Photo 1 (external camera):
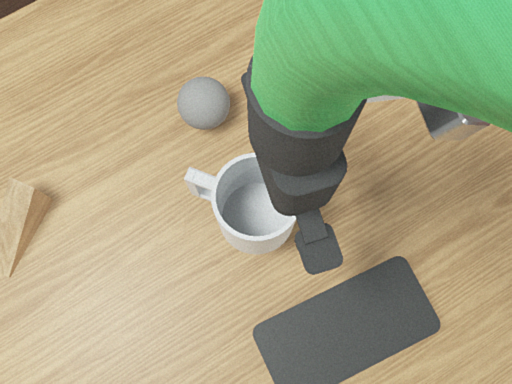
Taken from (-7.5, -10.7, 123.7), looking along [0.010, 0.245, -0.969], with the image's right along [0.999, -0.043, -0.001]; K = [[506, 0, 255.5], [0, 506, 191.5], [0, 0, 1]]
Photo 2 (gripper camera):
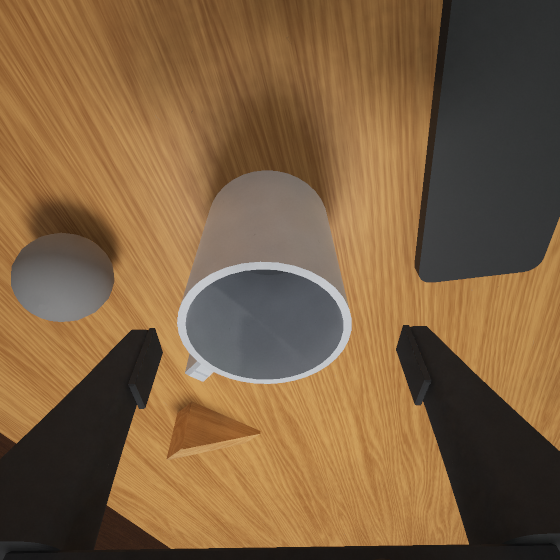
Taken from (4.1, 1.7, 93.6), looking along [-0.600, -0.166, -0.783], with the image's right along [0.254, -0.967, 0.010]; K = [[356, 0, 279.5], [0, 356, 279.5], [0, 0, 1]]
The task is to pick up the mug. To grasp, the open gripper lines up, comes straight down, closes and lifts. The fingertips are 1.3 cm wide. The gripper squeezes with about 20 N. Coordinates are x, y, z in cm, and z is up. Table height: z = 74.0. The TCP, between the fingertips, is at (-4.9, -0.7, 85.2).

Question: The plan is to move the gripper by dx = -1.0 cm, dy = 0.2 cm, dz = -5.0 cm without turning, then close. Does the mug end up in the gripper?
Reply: Yes.

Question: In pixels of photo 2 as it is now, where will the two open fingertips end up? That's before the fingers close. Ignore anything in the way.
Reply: (180, 273) and (355, 271)

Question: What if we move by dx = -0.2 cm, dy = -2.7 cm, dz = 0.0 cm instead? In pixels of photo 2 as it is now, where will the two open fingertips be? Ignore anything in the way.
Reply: (234, 355) and (463, 352)

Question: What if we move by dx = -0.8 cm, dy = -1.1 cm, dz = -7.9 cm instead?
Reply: (217, 243) and (371, 241)

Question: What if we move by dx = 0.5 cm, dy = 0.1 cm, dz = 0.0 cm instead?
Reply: (156, 329) and (401, 326)

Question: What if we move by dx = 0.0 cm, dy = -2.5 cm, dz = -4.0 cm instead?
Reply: (239, 281) and (425, 278)
